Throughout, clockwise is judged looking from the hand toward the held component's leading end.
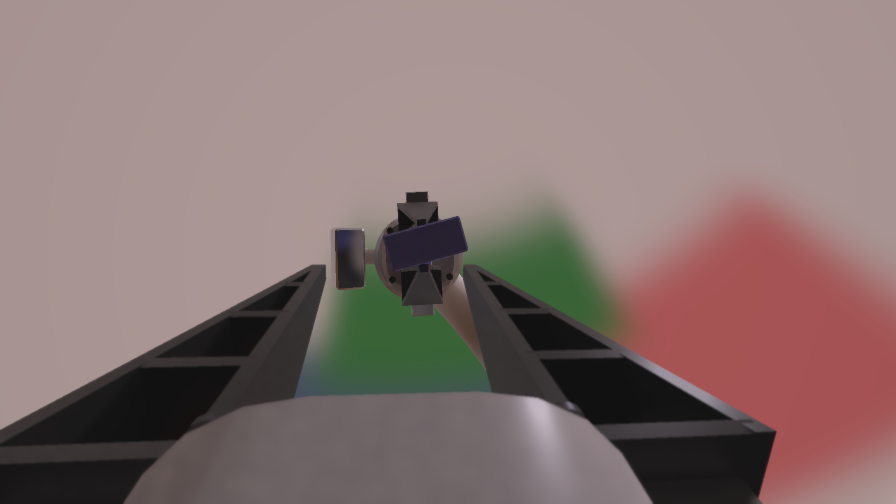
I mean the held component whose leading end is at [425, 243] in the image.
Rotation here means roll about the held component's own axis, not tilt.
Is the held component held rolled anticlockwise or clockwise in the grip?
Clockwise
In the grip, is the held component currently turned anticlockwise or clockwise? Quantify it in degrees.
12° clockwise
